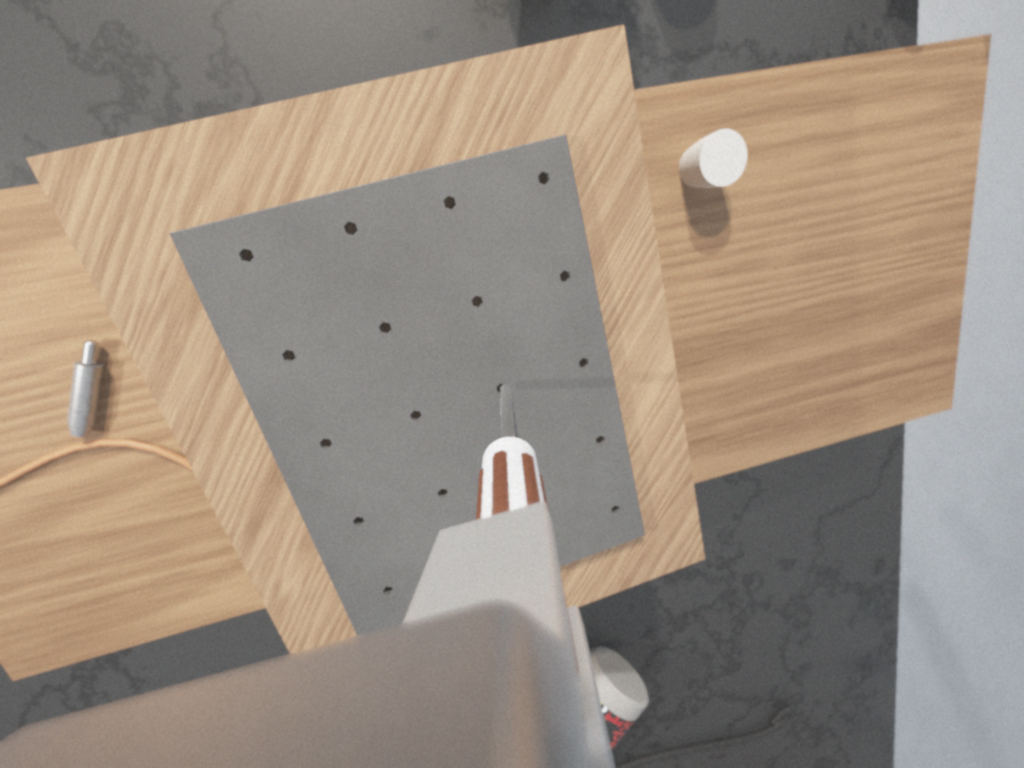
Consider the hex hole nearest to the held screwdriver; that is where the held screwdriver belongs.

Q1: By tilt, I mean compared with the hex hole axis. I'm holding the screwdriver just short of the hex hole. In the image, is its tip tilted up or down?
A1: Up

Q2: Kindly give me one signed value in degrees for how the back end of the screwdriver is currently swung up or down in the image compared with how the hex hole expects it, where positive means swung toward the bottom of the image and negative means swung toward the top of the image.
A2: +2°

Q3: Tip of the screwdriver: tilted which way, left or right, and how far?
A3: 10° to the right

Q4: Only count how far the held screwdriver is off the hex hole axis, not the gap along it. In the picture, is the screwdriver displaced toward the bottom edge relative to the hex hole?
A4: No
